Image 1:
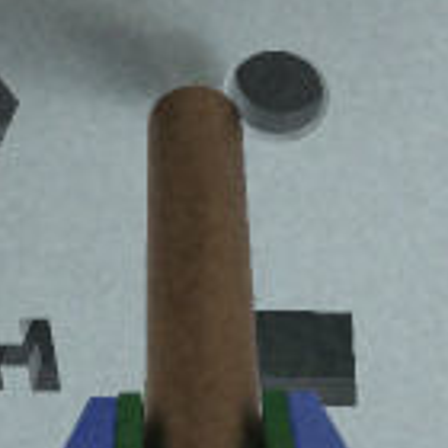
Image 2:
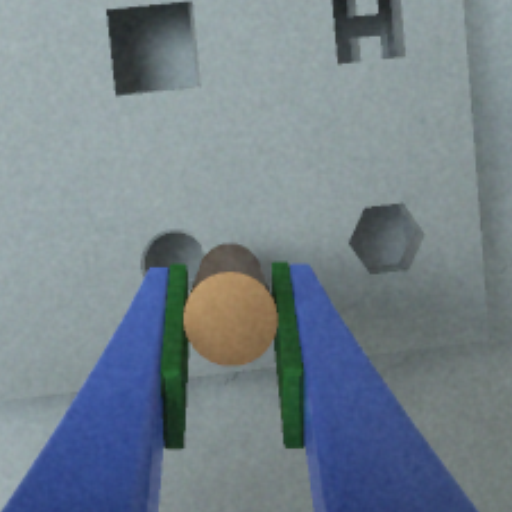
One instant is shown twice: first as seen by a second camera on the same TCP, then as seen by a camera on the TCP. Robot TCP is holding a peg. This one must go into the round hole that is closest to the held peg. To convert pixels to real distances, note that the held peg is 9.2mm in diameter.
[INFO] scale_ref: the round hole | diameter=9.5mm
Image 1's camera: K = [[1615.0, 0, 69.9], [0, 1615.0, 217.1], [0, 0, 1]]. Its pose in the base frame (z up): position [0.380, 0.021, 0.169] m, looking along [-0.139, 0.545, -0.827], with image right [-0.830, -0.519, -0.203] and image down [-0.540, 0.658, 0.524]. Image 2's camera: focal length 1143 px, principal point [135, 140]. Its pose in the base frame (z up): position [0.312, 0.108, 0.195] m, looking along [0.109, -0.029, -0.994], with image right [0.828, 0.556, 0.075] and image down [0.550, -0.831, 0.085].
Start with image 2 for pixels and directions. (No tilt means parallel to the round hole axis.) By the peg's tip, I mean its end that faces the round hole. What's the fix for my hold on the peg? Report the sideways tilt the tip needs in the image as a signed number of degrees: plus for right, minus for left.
-9°
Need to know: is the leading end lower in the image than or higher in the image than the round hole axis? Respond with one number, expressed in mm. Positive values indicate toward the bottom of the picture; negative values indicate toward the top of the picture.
0.3
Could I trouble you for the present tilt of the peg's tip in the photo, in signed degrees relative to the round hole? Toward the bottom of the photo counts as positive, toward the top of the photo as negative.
+7°
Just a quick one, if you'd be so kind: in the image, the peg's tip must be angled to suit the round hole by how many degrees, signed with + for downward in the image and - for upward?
-7°
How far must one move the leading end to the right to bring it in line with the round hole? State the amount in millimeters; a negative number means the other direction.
-7.1
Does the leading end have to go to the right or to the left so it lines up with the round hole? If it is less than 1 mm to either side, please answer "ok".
left
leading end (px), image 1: [194, 124]
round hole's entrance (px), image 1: [275, 96]
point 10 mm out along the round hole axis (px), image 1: [264, 144]
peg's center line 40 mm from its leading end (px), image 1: [203, 424]
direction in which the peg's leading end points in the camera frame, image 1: [0.04, -0.63, 0.78]
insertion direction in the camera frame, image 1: [0.20, -0.52, 0.83]
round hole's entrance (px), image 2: [176, 263]
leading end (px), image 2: [229, 274]
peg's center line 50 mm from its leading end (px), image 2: [230, 313]
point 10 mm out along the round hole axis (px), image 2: [183, 277]
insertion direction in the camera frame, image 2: [-0.07, -0.08, 0.99]
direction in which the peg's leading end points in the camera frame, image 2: [0.08, 0.04, 1.00]
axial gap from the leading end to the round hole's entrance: 7.5 mm
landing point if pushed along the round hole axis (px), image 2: [222, 264]
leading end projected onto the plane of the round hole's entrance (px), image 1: [205, 89]
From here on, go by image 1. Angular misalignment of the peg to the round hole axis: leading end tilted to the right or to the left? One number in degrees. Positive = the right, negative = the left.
-10
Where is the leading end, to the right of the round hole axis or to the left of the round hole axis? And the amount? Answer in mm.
left, 7.0 mm
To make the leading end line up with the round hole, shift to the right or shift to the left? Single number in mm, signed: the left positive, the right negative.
-7.0
